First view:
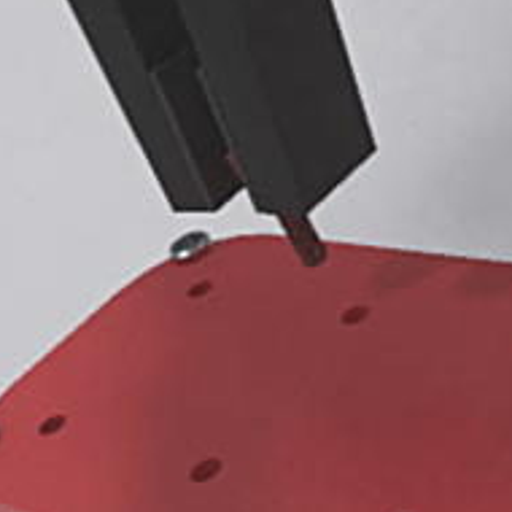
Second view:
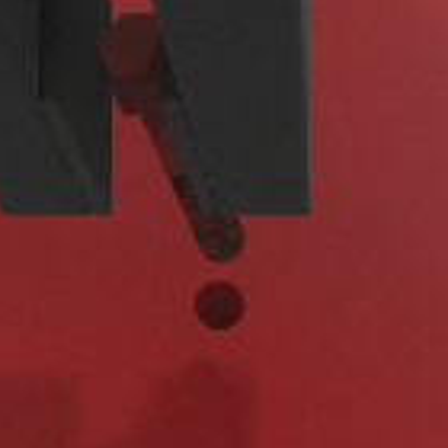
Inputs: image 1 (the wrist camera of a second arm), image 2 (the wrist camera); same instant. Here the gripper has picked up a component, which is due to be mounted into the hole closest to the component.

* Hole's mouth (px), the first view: x=355, y=314
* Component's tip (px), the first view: x=315, y=257
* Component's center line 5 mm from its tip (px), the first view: x=297, y=226
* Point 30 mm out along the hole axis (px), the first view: x=244, y=66
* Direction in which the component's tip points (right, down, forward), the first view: [0.30, 0.57, 0.77]
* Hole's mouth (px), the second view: x=219, y=305
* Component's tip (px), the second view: x=223, y=244
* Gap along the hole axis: 8.1 mm
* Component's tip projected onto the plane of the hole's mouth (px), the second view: x=238, y=295
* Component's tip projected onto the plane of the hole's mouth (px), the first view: x=342, y=318
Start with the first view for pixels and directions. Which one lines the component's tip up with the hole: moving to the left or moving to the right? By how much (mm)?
1.4 mm right
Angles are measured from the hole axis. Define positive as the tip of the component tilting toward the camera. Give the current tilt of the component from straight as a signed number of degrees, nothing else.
-15.8
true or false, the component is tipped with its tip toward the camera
false
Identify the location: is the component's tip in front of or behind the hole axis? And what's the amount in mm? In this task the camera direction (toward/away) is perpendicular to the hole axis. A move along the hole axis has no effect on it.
0.4 mm behind
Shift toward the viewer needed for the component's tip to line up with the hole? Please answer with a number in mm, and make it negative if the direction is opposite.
+0.4
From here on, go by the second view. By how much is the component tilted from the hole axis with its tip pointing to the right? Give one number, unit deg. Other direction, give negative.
+4.7
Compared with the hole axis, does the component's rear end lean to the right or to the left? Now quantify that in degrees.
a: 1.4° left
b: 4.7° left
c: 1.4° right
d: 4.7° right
b
